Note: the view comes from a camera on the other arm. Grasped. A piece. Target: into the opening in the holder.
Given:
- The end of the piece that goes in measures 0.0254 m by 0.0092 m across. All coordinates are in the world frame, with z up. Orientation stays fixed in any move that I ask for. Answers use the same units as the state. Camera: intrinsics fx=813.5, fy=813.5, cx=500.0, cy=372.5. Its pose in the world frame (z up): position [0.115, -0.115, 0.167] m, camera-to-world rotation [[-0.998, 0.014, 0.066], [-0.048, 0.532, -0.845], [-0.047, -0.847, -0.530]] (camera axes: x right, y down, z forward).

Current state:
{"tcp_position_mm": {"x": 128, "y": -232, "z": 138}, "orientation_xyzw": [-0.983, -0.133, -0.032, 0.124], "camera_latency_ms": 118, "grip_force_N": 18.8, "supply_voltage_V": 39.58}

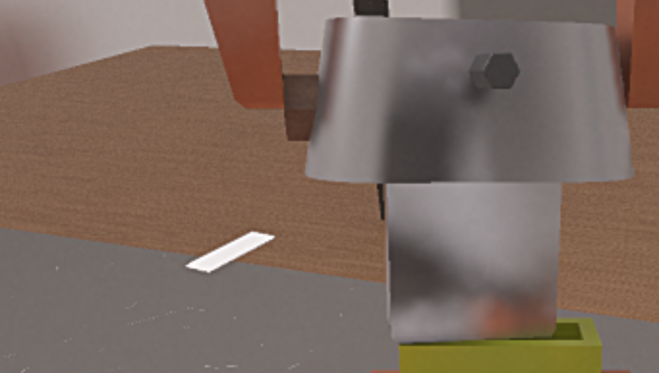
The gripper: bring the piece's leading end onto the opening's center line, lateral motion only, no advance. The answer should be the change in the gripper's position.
{"x": -5, "y": -2, "z": -1}
